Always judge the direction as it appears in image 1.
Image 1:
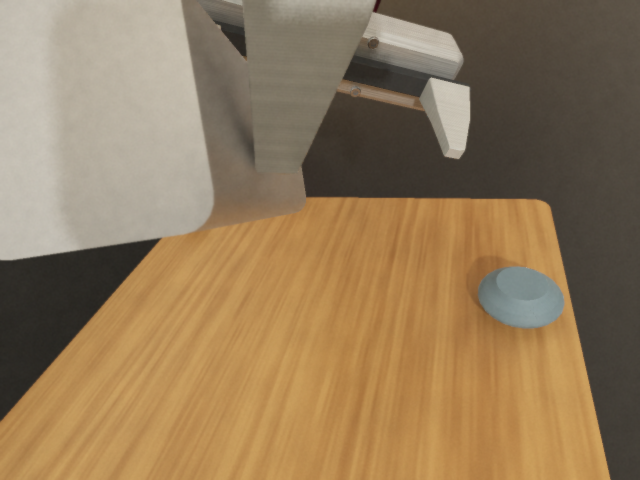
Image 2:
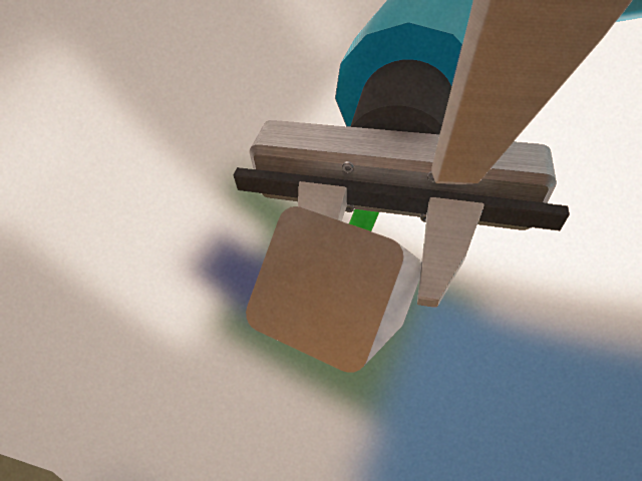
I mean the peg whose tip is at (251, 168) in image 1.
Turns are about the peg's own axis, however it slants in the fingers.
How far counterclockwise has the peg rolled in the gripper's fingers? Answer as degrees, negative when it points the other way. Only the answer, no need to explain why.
12
